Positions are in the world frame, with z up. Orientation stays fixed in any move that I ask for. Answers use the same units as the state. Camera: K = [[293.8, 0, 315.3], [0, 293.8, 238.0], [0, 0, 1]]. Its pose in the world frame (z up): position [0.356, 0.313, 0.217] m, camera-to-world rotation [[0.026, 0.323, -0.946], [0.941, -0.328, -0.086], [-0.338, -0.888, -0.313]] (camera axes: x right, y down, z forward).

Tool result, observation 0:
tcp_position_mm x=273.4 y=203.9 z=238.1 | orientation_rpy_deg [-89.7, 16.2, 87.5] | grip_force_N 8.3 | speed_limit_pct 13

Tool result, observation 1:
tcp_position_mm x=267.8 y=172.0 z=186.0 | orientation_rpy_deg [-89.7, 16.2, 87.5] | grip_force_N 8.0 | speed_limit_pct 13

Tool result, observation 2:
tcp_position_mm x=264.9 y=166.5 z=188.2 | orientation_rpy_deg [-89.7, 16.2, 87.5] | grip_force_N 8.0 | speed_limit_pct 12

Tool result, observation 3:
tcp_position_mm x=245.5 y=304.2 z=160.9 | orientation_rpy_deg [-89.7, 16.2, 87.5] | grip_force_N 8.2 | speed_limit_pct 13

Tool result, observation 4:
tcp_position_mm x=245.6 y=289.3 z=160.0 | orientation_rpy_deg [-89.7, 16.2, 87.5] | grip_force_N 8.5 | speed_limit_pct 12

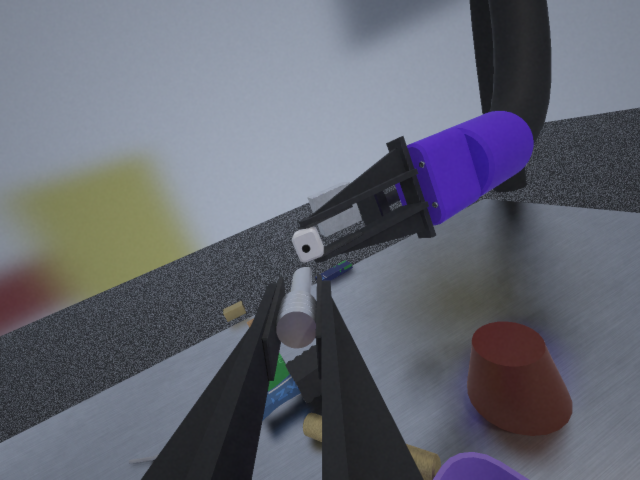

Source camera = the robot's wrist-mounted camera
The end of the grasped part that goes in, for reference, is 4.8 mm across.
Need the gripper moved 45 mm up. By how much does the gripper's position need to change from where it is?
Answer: x=0.0 y=0.0 z=45.0

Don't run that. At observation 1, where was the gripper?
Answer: x=267.8 y=172.0 z=186.0
